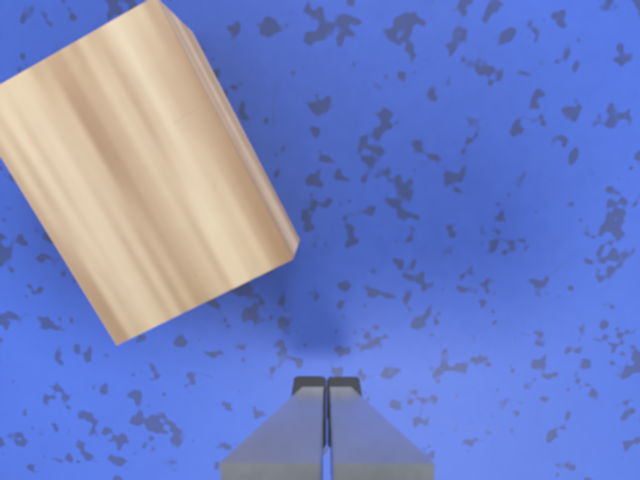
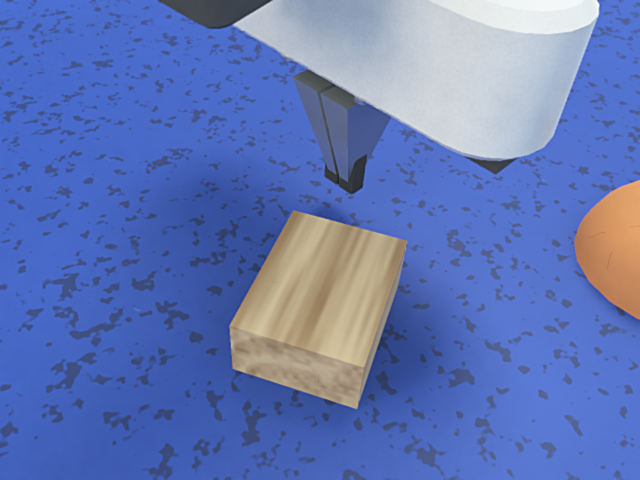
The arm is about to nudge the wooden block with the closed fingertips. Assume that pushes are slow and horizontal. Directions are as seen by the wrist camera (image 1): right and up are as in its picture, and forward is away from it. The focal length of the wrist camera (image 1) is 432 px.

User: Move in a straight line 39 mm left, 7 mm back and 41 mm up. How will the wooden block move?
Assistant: It slides, and turns clockwise by about 20° (seen from above).
